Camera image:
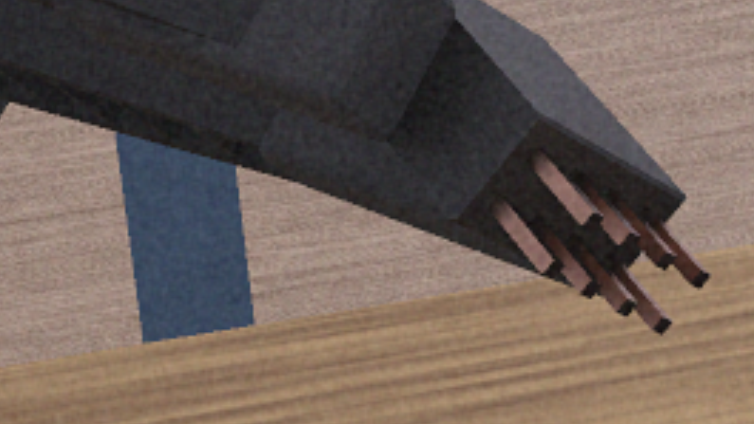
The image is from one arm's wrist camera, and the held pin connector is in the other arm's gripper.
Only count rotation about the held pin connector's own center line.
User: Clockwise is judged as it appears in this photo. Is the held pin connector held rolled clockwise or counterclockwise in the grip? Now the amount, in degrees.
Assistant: Counterclockwise, 7 degrees
